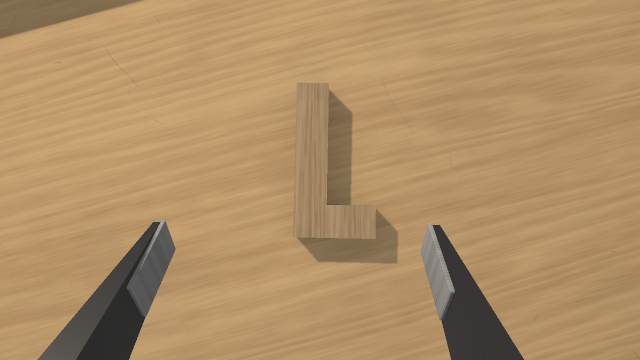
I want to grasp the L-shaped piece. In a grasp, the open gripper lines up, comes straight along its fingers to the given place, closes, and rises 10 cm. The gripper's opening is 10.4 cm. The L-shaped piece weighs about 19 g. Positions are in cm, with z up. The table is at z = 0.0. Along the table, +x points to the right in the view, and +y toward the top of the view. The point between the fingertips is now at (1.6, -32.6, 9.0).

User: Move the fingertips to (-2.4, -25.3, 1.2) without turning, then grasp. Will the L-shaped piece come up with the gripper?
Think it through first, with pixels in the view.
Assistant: Open fingertips: (163, 105) and (325, 107)
Their height above the table: 1.2 cm
Way in: a finger hits the L-shaped piece at (327, 123).
Answer: No.

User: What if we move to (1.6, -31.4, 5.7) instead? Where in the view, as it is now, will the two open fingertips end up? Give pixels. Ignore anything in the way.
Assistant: (198, 202) and (405, 204)

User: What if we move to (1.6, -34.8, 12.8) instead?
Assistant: (114, 321) and (462, 325)
